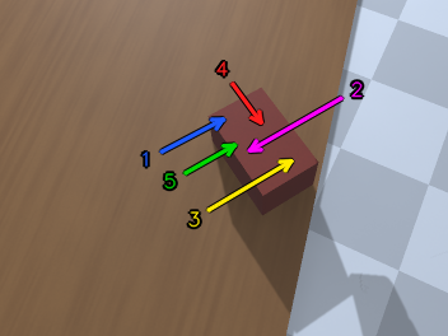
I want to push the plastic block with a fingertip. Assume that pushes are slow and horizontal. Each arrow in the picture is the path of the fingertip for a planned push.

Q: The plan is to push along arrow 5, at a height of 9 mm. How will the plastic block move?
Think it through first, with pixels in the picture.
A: The push goes from [185, 173] to [234, 145].
In the picture, it goes mostly right.
The center of mass is at [261, 150].
The push's line passes above the center of mass.
Pushing right, above the center of mass, turns it clockwise.
Answer: It slides, and turns clockwise by about 10° (seen from above).
